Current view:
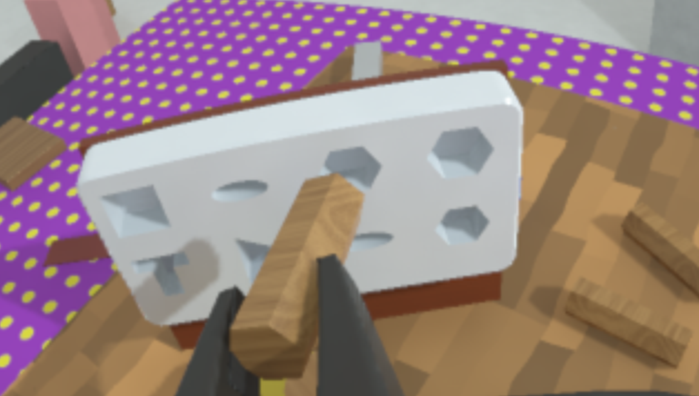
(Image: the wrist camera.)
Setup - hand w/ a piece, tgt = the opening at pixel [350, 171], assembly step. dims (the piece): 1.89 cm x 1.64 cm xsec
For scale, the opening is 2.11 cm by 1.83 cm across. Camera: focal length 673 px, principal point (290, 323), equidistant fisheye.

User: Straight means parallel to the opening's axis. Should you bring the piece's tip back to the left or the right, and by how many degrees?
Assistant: The left, 18.9°
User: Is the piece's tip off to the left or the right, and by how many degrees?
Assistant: The right, 18.9°
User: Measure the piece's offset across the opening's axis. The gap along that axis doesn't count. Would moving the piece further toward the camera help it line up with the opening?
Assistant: No
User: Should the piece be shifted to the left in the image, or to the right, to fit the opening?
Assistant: It should be shifted to the right.
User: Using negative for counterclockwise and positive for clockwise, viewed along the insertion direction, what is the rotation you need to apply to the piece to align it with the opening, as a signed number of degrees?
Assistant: +15.1°
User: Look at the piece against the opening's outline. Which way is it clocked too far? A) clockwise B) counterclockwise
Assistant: B
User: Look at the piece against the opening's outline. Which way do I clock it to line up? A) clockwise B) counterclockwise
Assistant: A
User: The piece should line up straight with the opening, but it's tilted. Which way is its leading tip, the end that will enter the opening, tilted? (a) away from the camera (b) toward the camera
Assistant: a
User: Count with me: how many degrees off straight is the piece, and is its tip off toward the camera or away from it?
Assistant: 6.8 degrees, away from the camera.
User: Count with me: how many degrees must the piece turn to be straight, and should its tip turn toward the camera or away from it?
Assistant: 6.8 degrees, toward the camera.
